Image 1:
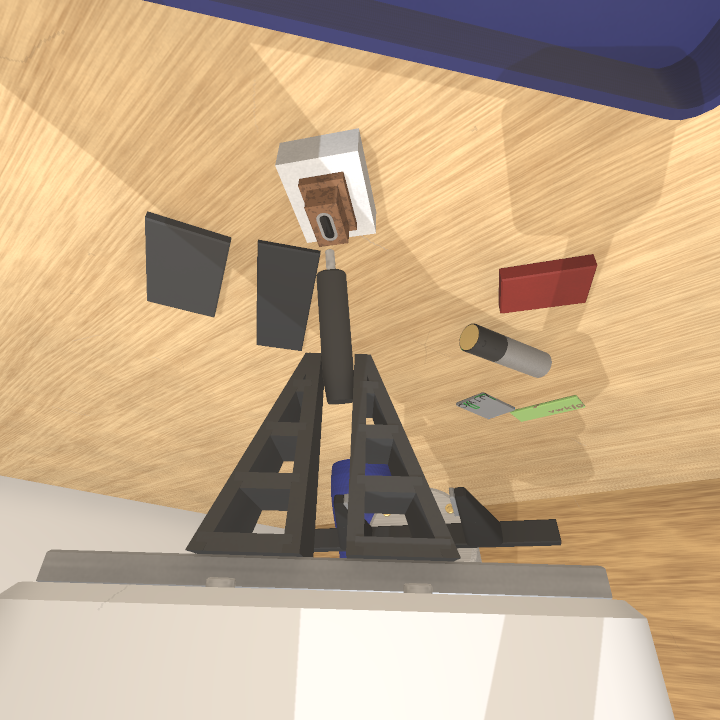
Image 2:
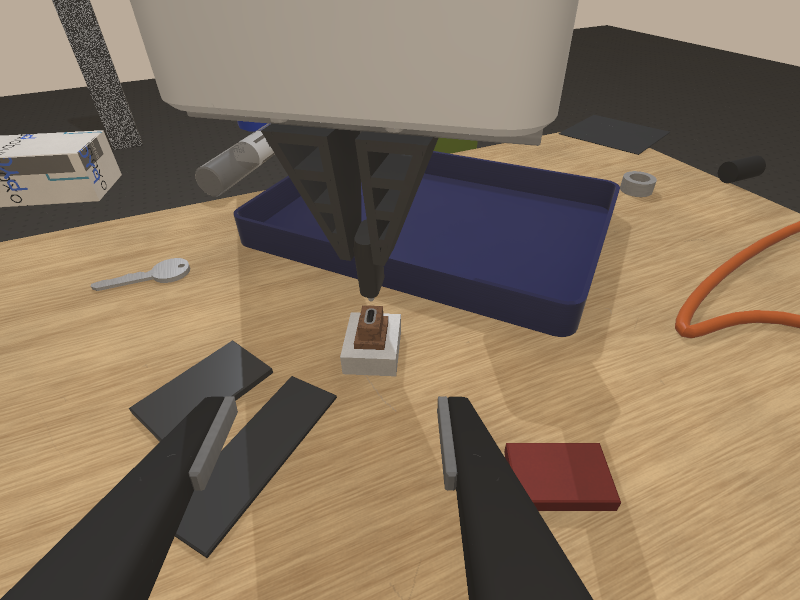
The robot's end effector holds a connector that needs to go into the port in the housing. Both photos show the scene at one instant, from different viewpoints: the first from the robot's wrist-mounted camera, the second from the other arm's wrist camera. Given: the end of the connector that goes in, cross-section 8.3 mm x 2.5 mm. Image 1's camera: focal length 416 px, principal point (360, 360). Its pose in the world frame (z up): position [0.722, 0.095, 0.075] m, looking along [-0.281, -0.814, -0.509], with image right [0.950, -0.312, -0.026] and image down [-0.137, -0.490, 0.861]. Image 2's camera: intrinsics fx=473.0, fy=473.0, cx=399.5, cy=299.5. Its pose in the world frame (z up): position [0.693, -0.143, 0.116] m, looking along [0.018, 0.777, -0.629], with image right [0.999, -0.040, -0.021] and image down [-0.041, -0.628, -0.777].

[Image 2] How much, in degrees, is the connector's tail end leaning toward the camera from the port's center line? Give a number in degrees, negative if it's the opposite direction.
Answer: 20
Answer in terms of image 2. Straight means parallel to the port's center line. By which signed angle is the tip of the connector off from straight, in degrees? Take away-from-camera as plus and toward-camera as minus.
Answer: +20°
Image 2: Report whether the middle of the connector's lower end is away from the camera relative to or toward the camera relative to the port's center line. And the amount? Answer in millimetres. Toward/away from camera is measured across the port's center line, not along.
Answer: Away, 0.2 mm
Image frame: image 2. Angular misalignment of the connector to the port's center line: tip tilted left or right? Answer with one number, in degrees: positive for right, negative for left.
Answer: 1
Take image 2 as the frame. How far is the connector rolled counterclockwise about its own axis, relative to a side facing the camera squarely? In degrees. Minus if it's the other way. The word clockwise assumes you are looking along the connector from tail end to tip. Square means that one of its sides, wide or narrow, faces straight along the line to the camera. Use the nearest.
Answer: -23
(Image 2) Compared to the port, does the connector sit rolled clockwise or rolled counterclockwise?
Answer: Clockwise
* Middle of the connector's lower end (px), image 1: (330, 255)
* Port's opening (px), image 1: (327, 227)
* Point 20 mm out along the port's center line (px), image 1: (322, 278)
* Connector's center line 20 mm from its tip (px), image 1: (335, 323)
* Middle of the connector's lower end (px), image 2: (373, 293)
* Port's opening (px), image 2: (370, 316)
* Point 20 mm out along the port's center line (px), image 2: (367, 280)
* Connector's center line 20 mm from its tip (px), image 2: (370, 266)
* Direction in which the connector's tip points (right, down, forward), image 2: [0.01, 0.51, 0.86]
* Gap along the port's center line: 12.4 mm
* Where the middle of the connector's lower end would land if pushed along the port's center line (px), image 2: (374, 315)
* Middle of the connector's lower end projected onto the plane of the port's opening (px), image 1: (332, 225)
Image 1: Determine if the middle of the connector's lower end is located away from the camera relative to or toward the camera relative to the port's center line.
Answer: Toward
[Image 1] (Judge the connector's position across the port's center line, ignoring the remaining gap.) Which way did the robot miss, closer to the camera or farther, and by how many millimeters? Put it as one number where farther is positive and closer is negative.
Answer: -1.1 mm
